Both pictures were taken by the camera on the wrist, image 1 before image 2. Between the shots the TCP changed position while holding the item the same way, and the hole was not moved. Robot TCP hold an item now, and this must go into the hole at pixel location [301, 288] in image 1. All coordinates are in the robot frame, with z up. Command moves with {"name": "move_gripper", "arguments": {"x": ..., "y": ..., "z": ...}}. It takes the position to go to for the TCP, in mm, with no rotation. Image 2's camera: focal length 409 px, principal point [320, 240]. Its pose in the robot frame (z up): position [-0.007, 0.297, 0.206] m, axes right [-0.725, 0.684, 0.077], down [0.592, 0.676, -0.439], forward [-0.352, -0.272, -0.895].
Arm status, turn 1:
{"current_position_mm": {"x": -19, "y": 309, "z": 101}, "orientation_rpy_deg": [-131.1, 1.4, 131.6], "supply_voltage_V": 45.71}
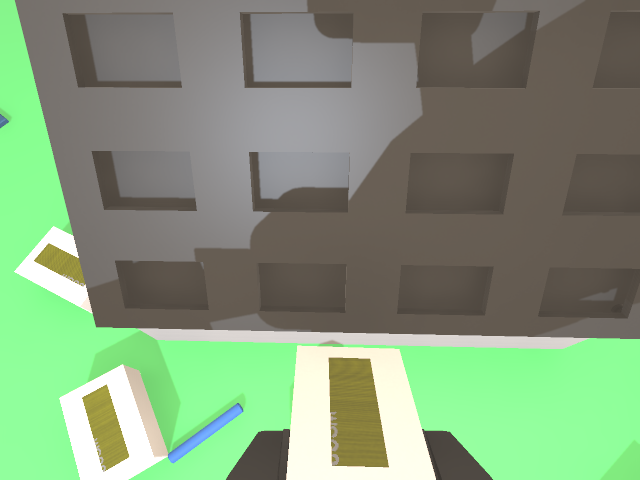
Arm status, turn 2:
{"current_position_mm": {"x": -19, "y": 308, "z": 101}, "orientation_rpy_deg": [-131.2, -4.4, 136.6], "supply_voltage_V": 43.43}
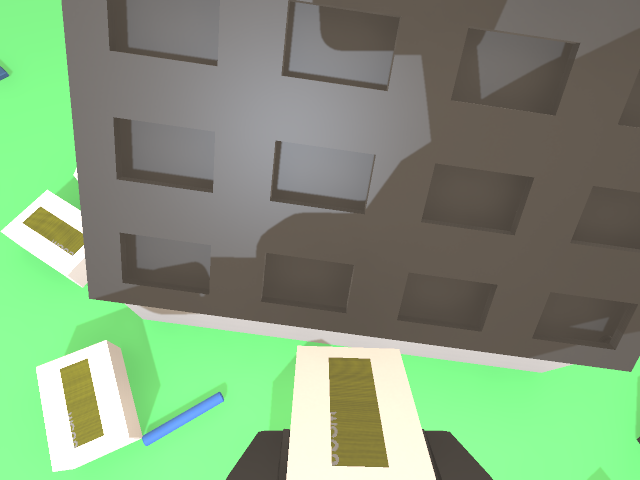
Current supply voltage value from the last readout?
43.43 V

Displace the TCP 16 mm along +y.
{"name": "move_gripper", "arguments": {"x": -19, "y": 324, "z": 101}}

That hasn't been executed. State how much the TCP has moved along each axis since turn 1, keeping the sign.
{"x": 0, "y": -1, "z": 0}

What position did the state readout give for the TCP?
{"x": -19, "y": 308, "z": 101}
